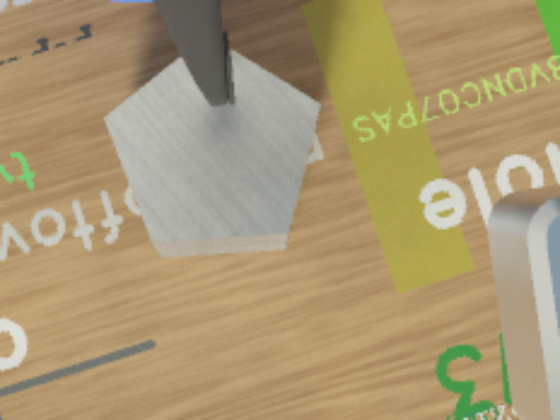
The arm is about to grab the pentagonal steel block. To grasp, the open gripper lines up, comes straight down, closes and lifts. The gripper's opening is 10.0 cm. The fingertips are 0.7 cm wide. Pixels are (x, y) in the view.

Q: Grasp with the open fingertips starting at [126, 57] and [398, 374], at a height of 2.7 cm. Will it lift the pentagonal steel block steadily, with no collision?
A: Yes
